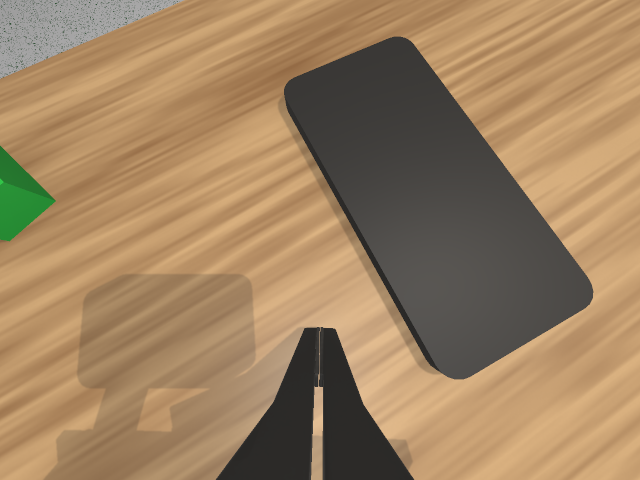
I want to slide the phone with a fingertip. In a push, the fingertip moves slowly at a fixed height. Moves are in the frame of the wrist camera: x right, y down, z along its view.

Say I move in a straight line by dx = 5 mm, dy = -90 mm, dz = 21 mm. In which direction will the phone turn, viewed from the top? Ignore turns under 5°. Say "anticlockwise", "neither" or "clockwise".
clockwise
